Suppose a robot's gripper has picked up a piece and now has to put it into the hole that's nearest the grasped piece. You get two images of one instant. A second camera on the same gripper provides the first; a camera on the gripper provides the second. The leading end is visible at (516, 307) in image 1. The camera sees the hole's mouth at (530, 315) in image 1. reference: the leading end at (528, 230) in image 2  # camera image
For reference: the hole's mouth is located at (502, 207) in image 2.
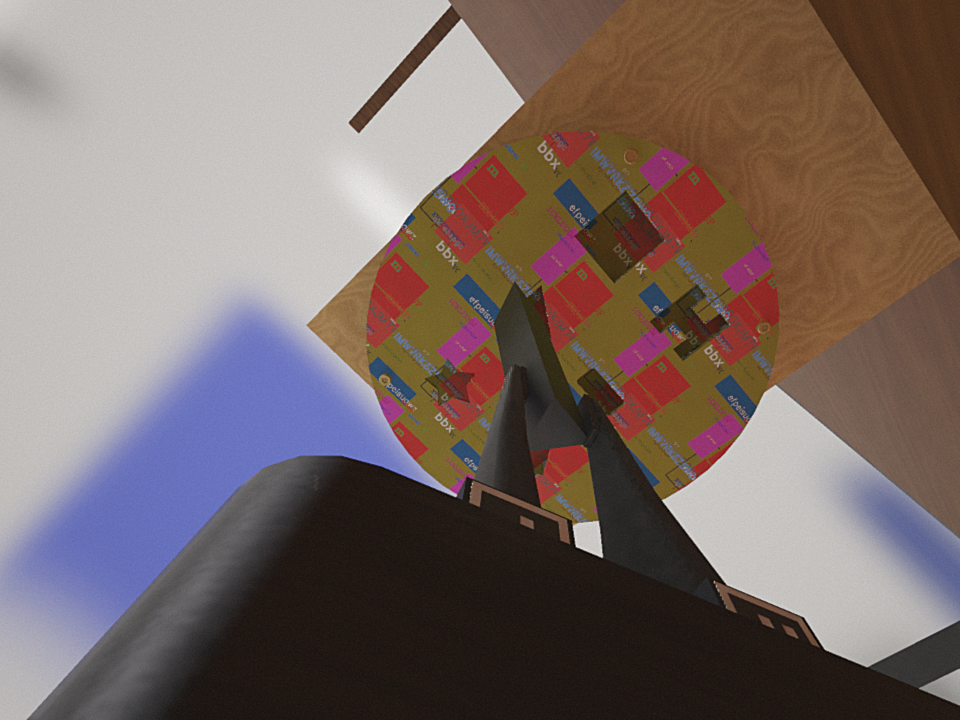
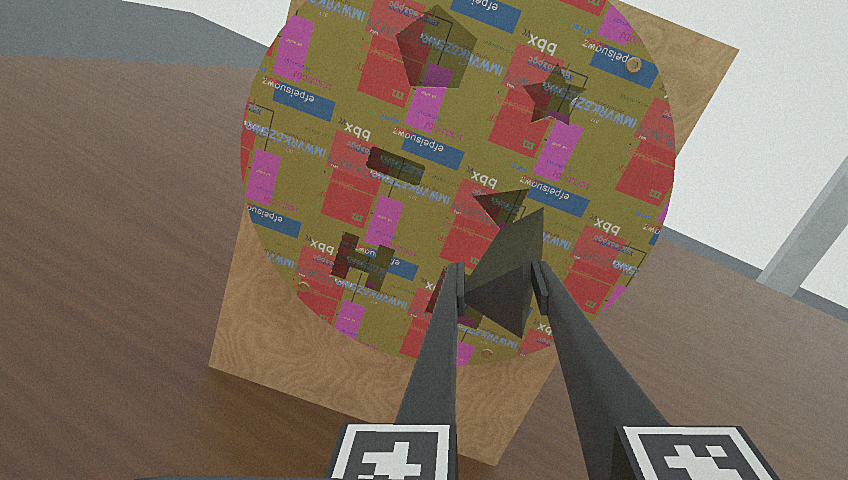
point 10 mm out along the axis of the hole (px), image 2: (504, 215)
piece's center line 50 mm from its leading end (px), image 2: (515, 263)
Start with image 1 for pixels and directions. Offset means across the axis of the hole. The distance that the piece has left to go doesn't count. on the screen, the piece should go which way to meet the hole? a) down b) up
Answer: a
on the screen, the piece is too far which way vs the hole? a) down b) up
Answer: b
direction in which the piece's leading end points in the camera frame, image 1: [-0.07, -0.51, 0.85]
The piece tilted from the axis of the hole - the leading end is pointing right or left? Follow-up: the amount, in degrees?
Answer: left, 7°
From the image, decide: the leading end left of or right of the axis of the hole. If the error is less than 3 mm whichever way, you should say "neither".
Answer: left
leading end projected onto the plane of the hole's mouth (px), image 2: (524, 216)
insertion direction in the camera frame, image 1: [0.05, -0.32, 0.95]
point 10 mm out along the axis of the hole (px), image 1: (531, 320)
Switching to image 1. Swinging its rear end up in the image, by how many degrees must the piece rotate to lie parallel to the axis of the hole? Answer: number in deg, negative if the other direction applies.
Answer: 12
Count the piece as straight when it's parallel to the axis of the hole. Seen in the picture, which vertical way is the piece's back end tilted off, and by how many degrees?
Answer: Down, 12°
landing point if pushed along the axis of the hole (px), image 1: (515, 298)
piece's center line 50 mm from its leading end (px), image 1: (534, 365)
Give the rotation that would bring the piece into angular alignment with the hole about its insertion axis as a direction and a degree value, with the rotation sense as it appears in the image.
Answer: clockwise 23 deg
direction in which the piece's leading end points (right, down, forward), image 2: [0.29, -0.24, 0.93]
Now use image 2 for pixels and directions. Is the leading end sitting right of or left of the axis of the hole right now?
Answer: right
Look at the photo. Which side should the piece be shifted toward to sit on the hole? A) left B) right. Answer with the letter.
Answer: A
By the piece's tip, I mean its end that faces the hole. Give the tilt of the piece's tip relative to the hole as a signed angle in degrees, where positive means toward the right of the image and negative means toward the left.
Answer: +9°
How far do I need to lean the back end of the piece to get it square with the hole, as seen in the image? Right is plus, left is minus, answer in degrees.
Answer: 9°
